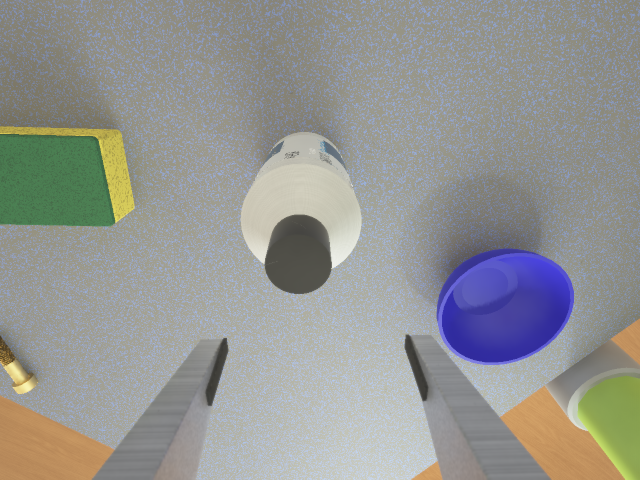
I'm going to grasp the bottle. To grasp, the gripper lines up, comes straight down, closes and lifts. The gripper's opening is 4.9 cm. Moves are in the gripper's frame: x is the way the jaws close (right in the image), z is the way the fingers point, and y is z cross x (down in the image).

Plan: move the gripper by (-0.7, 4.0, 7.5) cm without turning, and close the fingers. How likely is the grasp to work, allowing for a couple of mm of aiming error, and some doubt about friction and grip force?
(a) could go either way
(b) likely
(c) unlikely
c
